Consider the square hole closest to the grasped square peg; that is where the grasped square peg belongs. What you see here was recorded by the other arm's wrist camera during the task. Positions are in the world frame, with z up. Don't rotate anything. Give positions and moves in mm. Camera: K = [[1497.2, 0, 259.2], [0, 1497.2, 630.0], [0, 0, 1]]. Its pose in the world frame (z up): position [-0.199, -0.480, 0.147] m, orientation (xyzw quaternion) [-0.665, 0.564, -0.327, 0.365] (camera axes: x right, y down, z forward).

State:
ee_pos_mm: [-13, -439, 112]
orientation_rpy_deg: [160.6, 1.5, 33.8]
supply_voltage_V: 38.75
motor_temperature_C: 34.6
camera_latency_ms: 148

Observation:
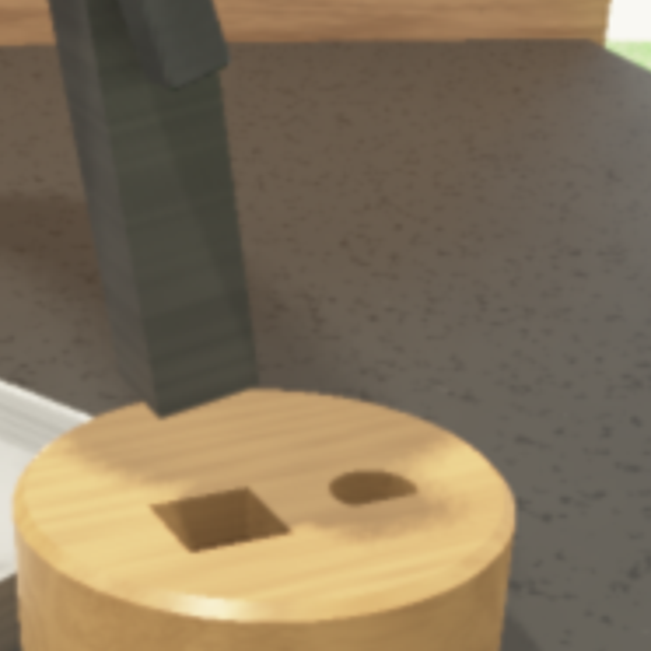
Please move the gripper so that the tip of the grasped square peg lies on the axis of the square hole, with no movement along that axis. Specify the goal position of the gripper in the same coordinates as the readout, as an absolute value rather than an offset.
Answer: [-5, -442, 112]
